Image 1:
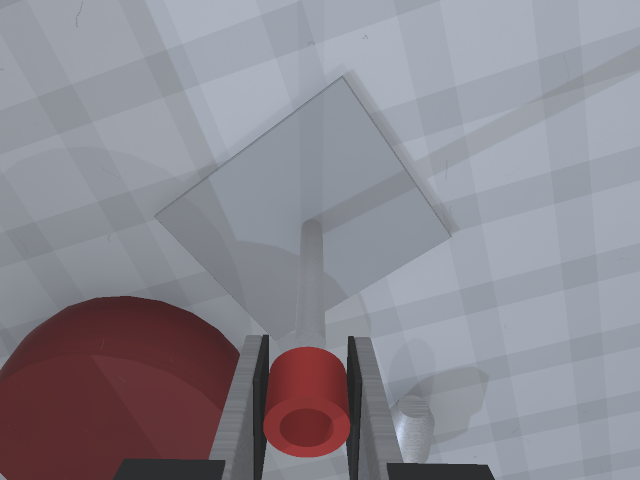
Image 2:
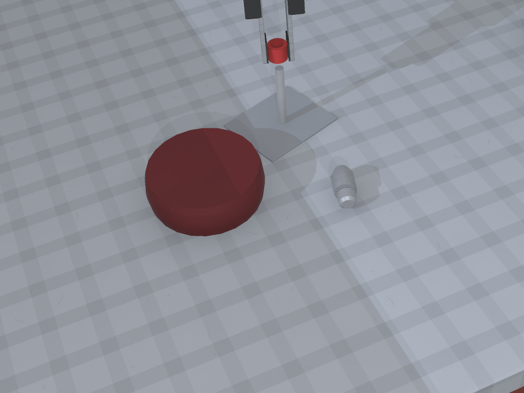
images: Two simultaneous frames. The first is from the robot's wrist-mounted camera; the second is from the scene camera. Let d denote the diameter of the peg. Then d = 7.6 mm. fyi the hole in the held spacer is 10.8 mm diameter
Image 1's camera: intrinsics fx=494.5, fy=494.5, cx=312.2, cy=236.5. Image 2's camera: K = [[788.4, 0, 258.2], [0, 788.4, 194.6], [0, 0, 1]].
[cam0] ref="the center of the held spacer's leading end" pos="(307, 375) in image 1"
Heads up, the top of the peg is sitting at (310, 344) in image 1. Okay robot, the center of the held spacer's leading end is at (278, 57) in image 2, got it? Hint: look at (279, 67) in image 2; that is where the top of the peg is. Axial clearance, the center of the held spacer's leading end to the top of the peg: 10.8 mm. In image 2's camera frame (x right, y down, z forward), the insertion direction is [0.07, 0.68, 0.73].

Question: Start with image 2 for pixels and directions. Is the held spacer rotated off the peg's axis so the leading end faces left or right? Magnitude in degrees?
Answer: 0°
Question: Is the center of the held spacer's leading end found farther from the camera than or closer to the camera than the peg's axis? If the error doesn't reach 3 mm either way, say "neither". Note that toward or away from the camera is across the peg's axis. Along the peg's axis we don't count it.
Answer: neither
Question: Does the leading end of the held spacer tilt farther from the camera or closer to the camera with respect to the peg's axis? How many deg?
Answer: 0°
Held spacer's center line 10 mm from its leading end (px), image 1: (307, 410)
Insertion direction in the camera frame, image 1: [0.00, -0.47, 0.88]
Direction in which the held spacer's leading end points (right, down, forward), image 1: [0.00, -0.47, 0.88]
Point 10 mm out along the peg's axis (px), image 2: (278, 58)
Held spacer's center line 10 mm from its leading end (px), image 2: (277, 48)
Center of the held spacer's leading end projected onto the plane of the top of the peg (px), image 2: (278, 67)
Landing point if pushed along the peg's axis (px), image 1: (308, 344)
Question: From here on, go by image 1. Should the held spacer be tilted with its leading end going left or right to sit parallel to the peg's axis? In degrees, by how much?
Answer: 0°
